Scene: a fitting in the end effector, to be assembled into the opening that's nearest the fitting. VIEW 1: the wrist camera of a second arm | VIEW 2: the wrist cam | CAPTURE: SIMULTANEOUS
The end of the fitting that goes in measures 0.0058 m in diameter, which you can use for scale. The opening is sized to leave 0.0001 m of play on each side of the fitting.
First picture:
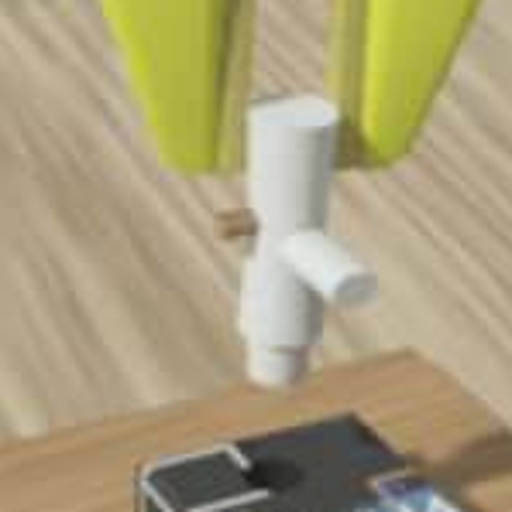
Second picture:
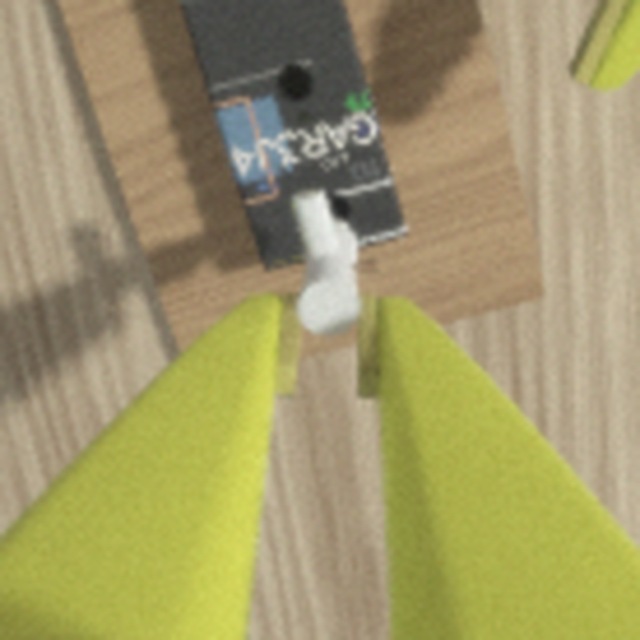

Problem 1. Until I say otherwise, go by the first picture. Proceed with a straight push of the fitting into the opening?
Yes. It's lined up and straight, so guide it straight in.
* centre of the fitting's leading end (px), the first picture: x=279, y=372
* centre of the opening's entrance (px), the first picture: x=273, y=475
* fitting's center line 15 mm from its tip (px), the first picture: x=286, y=231
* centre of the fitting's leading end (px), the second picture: x=331, y=235
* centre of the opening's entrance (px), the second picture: x=331, y=210
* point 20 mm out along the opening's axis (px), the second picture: x=330, y=255
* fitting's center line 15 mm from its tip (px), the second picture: x=330, y=273
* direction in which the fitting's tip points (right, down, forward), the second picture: [0.01, -0.34, 0.94]
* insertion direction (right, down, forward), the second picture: [0.01, -0.34, 0.94]
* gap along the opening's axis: 11.7 mm
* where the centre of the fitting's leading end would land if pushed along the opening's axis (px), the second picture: x=331, y=210
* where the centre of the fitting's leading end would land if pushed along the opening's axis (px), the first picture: x=273, y=475
